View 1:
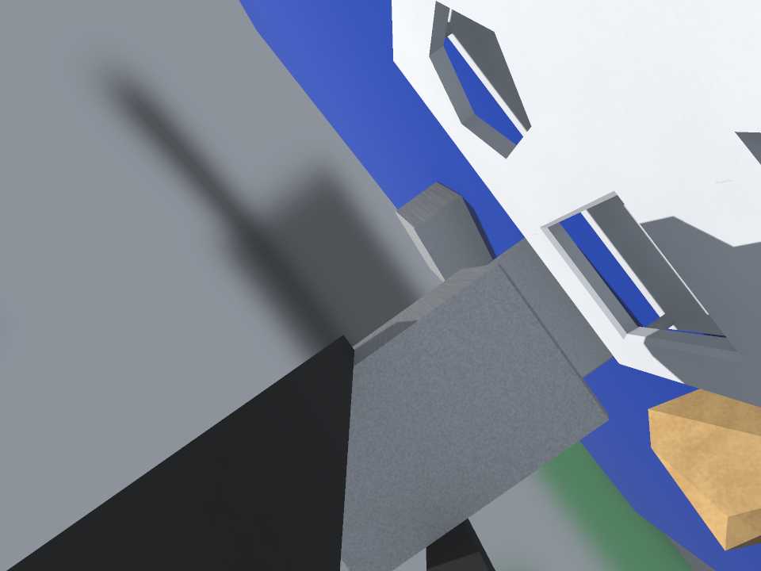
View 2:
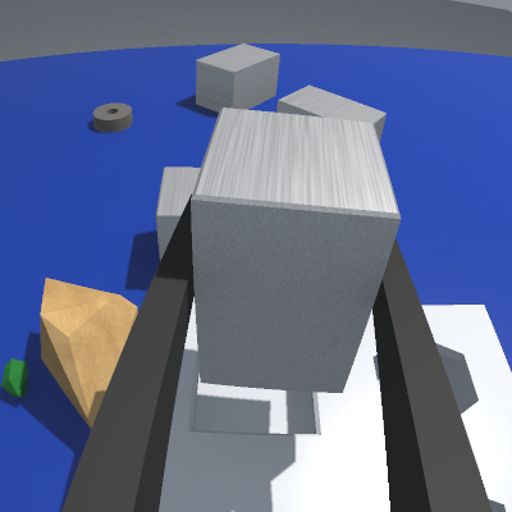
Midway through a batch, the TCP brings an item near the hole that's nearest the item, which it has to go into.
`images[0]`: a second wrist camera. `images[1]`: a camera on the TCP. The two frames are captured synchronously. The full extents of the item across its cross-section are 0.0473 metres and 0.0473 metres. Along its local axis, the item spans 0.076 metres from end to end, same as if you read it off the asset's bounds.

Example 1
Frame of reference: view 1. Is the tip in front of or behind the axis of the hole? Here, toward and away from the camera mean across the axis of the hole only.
in front

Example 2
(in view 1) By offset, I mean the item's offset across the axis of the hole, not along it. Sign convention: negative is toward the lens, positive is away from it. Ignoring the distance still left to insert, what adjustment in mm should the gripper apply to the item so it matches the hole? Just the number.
2.3

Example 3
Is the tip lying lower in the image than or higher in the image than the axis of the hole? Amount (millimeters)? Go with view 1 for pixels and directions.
higher, 4.9 mm

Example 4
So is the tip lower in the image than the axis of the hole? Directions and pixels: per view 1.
no

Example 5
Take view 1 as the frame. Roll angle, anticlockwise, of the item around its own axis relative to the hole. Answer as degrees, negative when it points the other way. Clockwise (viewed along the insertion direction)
-3.0

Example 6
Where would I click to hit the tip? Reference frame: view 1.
[523, 327]

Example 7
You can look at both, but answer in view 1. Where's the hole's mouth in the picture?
[619, 280]

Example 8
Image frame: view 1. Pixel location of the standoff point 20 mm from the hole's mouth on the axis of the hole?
[566, 318]

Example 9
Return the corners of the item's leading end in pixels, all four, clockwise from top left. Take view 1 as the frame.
[465, 269], [501, 264], [607, 413], [538, 370]

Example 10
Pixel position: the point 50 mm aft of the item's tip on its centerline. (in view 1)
[390, 421]

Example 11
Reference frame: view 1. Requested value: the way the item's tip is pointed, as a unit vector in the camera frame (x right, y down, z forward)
[0.81, -0.58, -0.02]

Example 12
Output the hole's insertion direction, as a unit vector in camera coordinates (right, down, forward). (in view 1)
[0.81, -0.58, -0.02]

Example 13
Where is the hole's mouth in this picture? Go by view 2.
[255, 380]

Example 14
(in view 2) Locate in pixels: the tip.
[274, 335]

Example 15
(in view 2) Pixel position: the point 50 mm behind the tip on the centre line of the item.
[287, 230]

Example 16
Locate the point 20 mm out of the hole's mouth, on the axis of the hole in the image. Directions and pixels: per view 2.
[257, 352]

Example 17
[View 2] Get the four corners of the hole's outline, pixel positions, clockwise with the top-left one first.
[201, 332], [308, 337], [316, 431], [192, 427]

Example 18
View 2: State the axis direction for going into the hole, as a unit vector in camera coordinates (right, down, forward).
[-0.12, 0.80, 0.59]

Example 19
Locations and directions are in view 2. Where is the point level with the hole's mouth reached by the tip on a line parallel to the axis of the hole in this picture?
[268, 382]

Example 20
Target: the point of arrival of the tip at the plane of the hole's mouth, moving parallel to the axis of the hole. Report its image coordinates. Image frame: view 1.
[610, 265]
